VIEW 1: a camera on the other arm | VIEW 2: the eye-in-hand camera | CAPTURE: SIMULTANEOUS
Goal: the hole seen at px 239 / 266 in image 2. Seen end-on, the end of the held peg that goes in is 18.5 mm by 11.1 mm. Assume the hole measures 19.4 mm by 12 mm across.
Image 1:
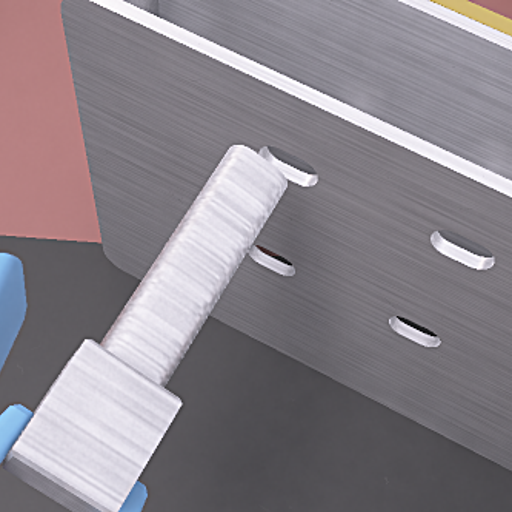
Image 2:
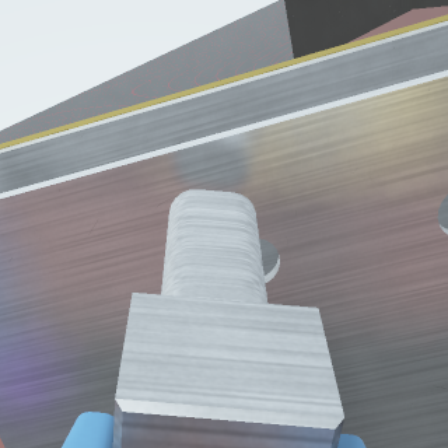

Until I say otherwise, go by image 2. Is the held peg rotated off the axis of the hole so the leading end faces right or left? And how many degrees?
0°
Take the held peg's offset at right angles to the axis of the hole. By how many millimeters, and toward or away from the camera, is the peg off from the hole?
19.0 mm toward the camera.
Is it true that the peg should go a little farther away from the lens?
Yes
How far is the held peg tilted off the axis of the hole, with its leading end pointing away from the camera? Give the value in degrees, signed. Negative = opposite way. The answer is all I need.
0
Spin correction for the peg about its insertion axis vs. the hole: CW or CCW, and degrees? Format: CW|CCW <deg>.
CCW 19
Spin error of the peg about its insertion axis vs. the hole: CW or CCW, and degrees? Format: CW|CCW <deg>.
CW 19
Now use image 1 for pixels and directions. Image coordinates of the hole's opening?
(288, 166)
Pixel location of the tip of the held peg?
(257, 168)
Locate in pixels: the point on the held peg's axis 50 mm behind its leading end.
(164, 315)
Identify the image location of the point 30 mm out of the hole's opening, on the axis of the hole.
(240, 242)
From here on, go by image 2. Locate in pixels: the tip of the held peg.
(212, 217)
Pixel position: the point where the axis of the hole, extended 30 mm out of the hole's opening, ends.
(243, 321)
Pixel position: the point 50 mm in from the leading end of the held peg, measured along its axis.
(214, 321)
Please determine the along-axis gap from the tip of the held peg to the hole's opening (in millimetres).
18.4 mm
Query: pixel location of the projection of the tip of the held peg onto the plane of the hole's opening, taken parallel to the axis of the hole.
(212, 188)
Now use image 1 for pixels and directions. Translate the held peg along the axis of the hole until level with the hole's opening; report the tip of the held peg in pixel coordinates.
(289, 120)
